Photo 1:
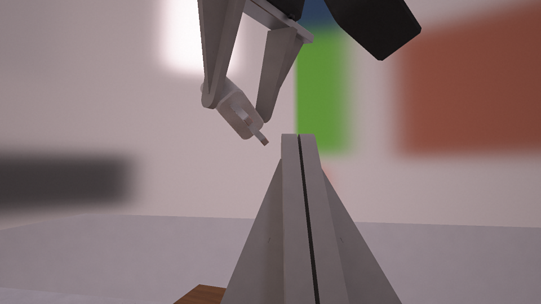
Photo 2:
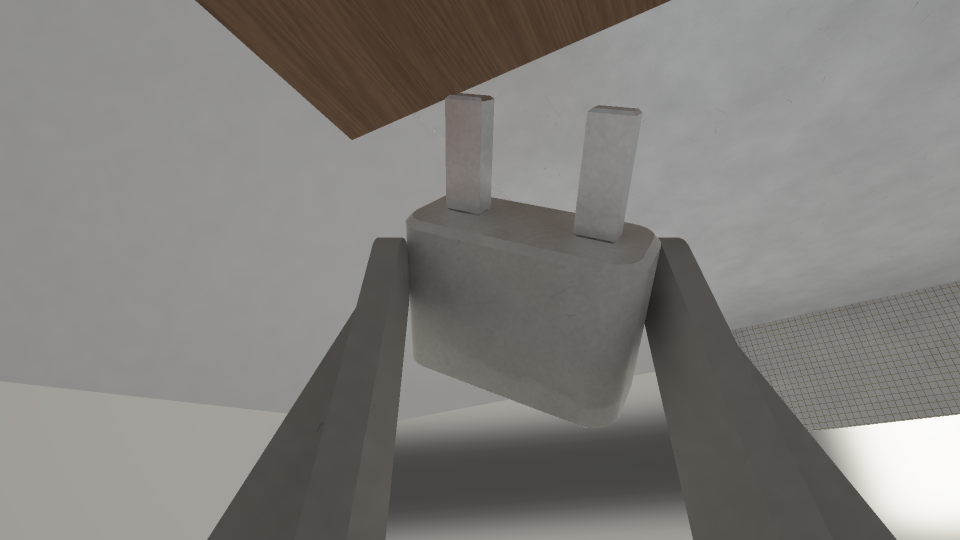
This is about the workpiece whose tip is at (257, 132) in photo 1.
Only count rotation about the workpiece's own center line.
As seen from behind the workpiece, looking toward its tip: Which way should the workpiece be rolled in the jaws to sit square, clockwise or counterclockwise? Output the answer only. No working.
Clockwise
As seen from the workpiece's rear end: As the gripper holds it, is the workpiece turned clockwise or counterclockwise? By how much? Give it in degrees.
Counterclockwise, 28.3°
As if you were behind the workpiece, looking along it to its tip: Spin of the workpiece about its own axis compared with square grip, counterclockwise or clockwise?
Counterclockwise
